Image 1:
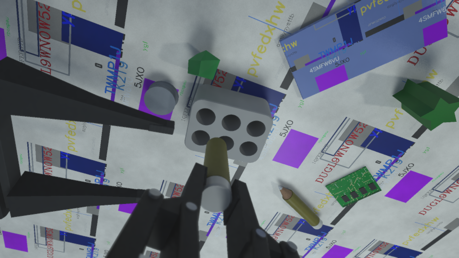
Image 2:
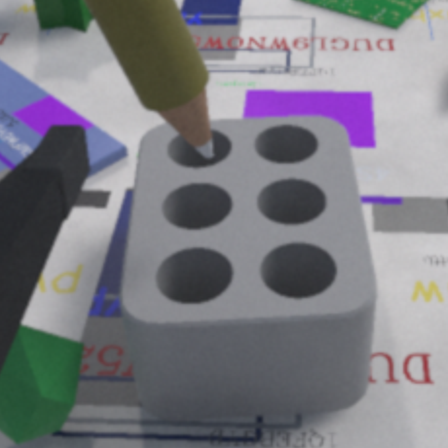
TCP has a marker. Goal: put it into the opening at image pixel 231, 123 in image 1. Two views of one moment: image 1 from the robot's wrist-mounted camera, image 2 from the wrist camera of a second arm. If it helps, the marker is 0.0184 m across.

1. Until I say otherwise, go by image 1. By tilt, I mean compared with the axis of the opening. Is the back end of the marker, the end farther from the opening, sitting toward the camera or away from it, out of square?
Toward the camera
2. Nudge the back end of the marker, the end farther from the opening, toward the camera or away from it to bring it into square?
Away from it
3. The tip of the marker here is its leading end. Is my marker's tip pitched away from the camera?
Yes.
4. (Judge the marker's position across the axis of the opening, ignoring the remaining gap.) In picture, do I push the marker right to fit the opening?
Yes
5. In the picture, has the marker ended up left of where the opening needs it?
Yes
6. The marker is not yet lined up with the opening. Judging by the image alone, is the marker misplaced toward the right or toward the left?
Toward the left
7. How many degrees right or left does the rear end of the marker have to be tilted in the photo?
3° left.
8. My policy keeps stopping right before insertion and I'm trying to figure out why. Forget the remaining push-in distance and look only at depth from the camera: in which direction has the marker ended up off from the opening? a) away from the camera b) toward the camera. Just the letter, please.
a
